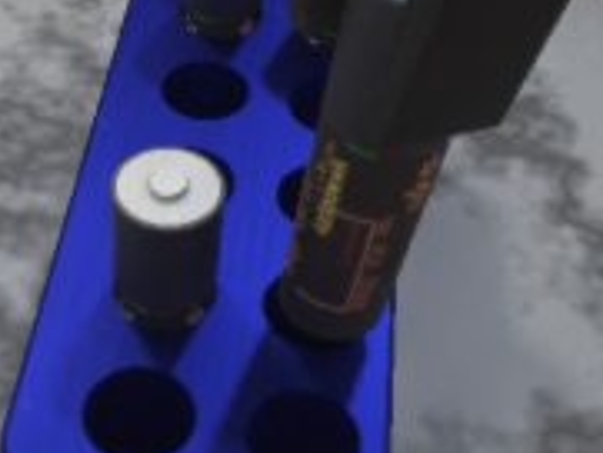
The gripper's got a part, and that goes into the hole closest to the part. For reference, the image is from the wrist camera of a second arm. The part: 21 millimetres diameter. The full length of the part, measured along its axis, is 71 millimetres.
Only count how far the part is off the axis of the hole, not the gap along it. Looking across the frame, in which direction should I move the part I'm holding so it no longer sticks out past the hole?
To the left.
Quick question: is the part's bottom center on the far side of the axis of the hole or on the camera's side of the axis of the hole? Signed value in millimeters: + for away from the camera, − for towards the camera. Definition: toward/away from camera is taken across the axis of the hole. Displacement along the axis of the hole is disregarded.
-2.8
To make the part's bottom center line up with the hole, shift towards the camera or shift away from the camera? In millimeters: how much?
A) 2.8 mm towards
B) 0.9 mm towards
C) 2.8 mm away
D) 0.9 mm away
C
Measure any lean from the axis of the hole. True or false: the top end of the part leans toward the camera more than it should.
False
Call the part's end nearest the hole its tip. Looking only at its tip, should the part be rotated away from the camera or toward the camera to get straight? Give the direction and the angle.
Away from the camera, 3°
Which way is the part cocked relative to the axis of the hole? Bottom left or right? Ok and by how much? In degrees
1 degree left
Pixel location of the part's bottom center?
[331, 299]
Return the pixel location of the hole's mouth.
[315, 307]
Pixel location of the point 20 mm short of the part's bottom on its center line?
[353, 227]
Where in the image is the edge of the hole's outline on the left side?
[263, 295]
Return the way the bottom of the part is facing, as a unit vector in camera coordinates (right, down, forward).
[-0.05, 0.58, 0.81]
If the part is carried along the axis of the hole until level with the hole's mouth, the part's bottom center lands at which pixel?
[325, 321]
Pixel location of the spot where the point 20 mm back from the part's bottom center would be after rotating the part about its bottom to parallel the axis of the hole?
[349, 230]
